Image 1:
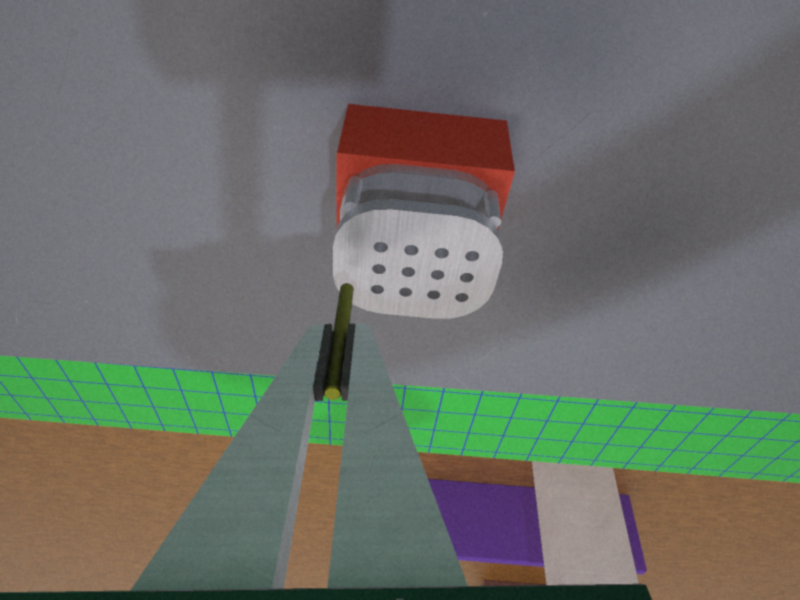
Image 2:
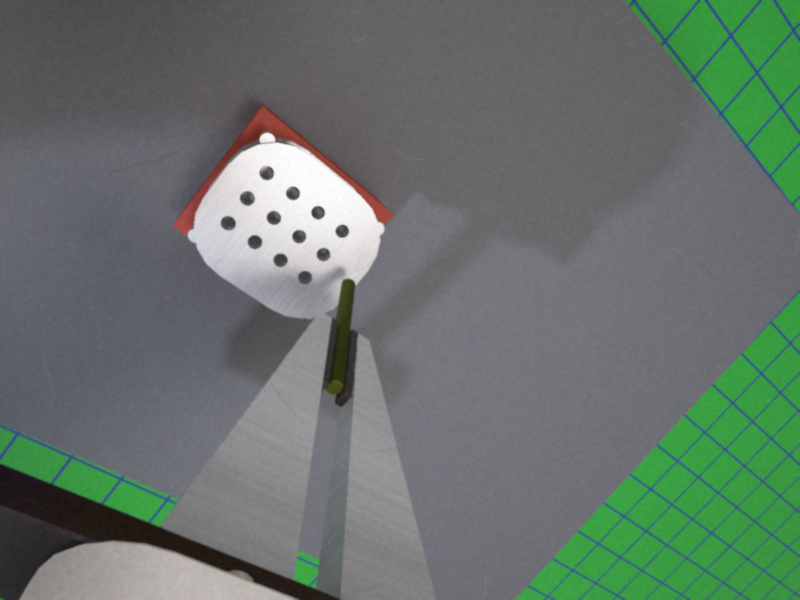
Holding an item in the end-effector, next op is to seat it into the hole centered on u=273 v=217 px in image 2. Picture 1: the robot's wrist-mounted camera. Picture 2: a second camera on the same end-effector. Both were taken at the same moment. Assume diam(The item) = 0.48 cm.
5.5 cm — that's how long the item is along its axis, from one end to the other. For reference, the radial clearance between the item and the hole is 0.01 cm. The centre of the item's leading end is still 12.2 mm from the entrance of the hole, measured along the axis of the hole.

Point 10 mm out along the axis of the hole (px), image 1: (437, 294)
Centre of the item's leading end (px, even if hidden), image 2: (348, 283)
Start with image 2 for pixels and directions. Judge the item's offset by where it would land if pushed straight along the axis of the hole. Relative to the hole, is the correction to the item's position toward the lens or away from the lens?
Toward the lens
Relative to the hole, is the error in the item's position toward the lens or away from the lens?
Away from the lens
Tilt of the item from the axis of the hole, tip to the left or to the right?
Right
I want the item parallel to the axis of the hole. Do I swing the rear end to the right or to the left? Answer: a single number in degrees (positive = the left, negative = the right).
-14.1
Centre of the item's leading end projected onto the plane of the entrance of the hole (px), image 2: (343, 273)
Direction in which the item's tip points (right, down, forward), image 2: [-0.01, -0.52, 0.85]
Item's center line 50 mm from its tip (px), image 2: (335, 376)
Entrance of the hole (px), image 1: (437, 274)
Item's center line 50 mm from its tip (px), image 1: (334, 381)
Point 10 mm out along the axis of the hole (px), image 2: (274, 224)
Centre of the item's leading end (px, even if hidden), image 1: (347, 288)
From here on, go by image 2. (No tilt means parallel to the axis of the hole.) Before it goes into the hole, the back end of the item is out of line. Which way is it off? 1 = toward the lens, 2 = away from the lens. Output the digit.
2
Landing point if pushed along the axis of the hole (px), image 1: (350, 264)
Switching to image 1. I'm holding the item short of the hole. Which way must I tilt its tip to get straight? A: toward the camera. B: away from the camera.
A
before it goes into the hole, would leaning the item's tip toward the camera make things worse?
no
